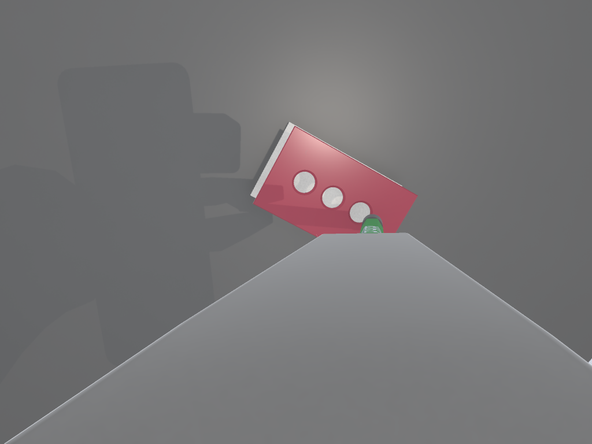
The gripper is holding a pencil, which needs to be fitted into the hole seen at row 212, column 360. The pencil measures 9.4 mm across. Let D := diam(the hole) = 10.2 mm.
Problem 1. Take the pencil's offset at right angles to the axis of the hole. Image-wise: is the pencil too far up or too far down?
Too far down
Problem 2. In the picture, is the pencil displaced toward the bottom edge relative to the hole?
Yes
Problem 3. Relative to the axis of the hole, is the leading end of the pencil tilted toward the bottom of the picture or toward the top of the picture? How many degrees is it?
Down, 5.8°
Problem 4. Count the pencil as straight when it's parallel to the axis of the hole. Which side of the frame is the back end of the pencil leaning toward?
Left
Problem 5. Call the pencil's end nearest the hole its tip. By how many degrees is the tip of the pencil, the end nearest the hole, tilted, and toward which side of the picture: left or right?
15.3° to the right
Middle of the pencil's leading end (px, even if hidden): (372, 223)
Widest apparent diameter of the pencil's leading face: 16 px
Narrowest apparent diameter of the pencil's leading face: 15 px
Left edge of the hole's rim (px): (350, 213)
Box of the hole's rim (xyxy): [350, 202, 370, 223]
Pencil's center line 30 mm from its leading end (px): (371, 232)
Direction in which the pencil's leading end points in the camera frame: [0.19, -0.10, 0.98]
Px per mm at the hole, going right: 2.0
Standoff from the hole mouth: 6.2 mm
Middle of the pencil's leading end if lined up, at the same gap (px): (363, 215)
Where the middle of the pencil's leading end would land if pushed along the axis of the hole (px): (369, 220)
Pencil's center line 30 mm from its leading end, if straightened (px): (391, 240)
